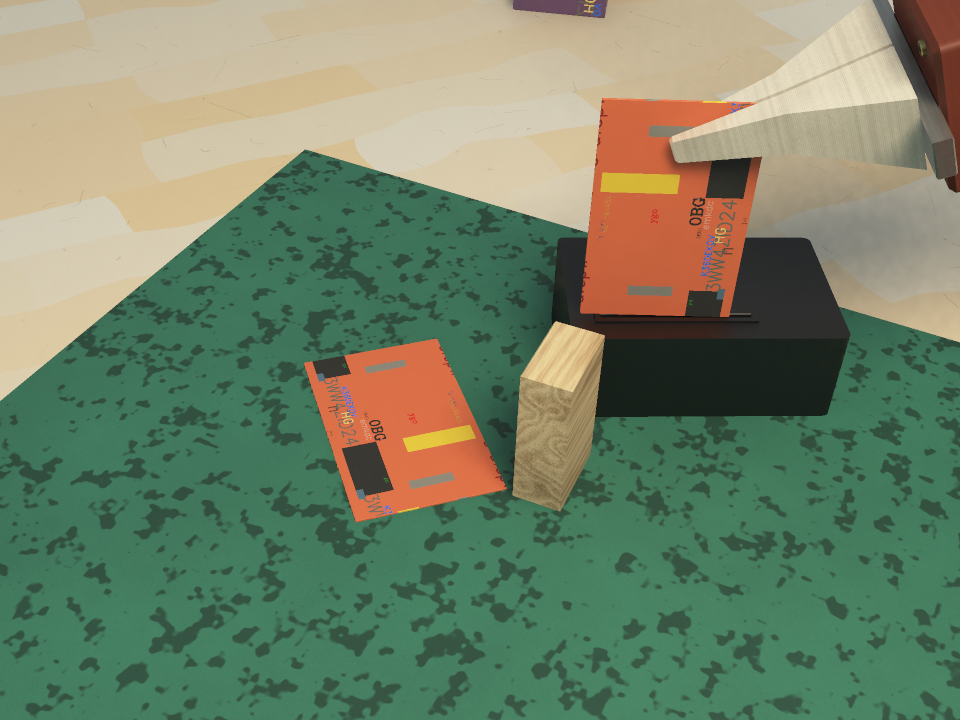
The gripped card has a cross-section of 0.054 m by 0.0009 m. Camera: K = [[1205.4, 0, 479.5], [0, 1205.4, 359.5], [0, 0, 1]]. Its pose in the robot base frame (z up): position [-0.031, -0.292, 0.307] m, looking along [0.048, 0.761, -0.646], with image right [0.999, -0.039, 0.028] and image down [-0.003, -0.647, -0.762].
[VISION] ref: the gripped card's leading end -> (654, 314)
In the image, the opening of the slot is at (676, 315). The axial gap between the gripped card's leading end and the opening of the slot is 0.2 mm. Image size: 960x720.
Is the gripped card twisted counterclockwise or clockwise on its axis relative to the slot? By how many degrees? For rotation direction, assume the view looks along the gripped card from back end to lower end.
clockwise, 3 degrees
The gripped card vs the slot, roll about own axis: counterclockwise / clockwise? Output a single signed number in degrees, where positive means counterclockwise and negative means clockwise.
-3
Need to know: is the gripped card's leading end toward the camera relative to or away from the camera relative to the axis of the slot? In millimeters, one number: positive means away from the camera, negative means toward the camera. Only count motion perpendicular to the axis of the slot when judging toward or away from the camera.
-1.8
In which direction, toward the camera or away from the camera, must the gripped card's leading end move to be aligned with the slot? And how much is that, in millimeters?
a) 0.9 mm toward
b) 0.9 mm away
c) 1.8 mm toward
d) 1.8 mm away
d
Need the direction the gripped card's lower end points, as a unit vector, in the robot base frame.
[0.00, 0.00, -1.00]
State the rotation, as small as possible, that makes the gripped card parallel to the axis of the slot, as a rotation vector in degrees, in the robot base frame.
[0, 0, 0]
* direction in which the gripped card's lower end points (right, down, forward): [-0.03, 0.76, 0.65]
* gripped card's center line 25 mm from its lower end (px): (663, 258)
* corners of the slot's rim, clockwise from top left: (602, 314), (748, 313), (749, 316), (603, 317)
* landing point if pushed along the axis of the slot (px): (654, 315)
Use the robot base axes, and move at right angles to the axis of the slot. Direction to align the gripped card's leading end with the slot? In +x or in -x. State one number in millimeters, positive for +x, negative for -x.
8.0
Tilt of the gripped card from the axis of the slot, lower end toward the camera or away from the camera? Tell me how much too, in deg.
0 degrees
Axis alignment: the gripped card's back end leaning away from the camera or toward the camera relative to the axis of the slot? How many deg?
0 degrees
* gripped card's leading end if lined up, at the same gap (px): (676, 315)
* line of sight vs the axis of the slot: 53 degrees
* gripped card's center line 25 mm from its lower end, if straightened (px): (663, 258)
